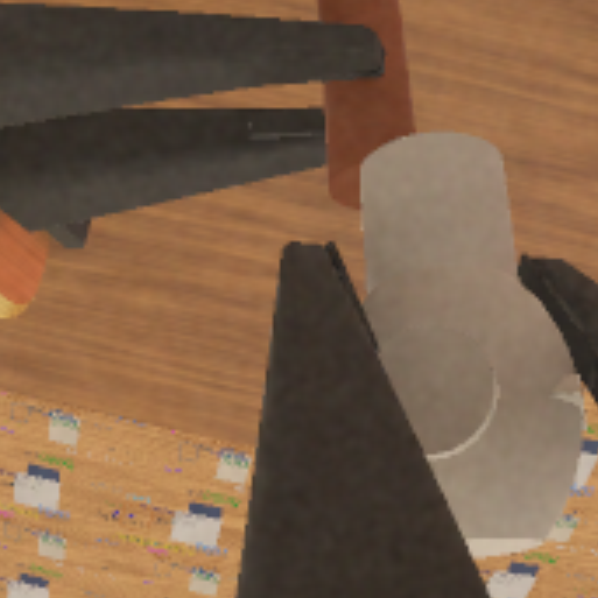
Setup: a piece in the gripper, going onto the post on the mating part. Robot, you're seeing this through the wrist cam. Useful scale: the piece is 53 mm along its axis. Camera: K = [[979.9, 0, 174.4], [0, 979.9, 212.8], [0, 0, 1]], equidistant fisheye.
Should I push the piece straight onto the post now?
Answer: No. Tilt the piece's tail end 2.7° nearer to the camera, pivoting on its leading end. Move the piece 8.3 mm to the left and 6.4 mm further from the camera. Then push it straight on.
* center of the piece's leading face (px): x=431, y=168
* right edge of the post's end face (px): x=421, y=182
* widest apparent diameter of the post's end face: 93 px
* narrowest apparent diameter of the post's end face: 48 px
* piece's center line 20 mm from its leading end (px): x=443, y=301
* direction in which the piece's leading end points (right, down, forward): [0.03, -0.89, 0.45]
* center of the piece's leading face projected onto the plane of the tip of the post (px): x=429, y=158
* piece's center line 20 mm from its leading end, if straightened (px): x=444, y=298
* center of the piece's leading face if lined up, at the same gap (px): x=375, y=196
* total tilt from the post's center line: 2.8°
